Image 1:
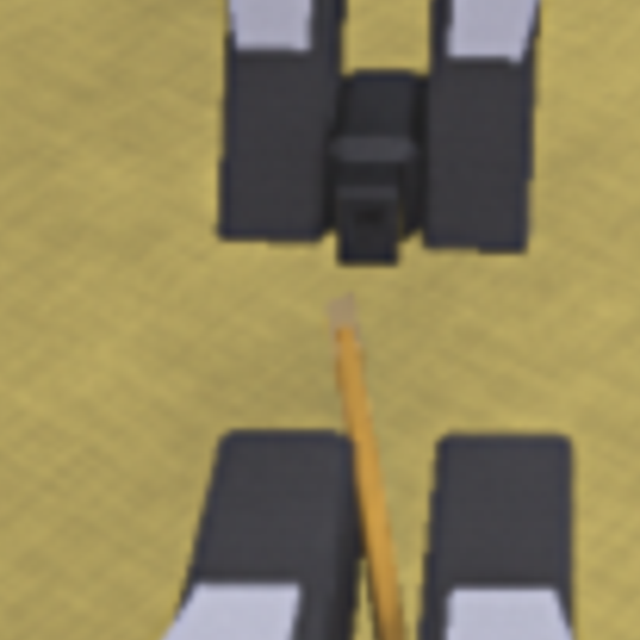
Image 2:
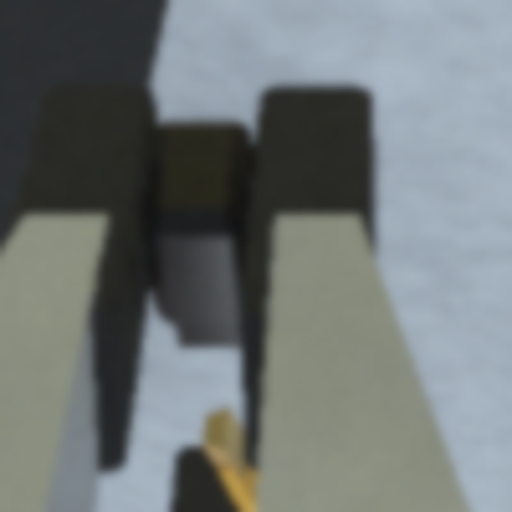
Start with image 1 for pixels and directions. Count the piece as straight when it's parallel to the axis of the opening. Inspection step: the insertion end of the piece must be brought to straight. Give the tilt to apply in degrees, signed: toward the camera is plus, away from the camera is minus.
-3°
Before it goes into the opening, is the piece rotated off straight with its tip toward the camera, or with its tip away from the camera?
It's rotated with its tip toward the camera.
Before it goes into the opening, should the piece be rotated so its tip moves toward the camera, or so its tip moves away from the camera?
It should be rotated so its tip moves away from the camera.
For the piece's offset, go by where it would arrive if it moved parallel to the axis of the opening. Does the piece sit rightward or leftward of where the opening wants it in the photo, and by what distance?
Leftward, 1.1 mm
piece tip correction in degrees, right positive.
11
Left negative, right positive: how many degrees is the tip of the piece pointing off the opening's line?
-11°
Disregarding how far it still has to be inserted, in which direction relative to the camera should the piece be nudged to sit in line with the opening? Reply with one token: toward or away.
away
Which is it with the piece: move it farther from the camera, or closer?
Move it farther from the camera, 2.4 mm.
